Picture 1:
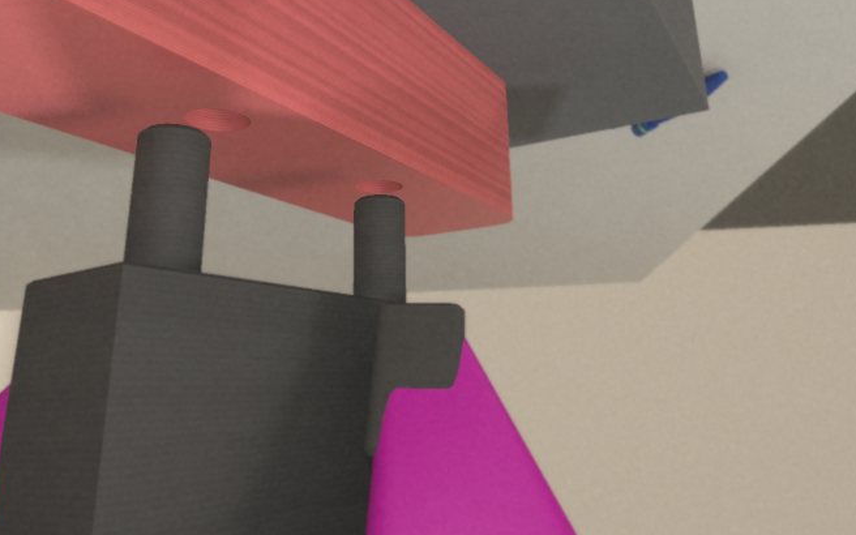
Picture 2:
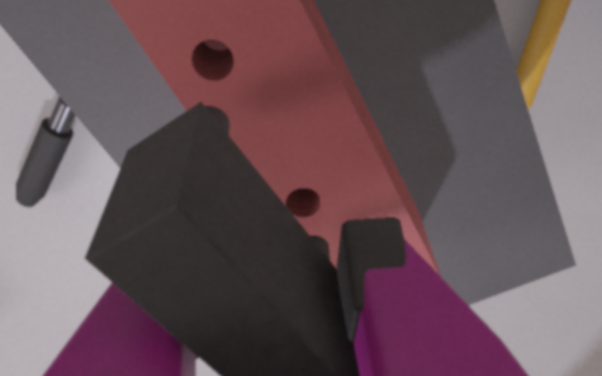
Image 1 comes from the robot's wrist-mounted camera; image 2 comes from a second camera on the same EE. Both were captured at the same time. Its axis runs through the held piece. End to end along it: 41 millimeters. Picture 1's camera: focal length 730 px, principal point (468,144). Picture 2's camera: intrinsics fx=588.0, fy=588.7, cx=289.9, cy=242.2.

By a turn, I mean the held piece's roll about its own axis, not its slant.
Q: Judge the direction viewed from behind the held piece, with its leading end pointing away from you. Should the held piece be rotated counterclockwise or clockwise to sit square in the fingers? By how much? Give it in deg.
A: clockwise, 32°
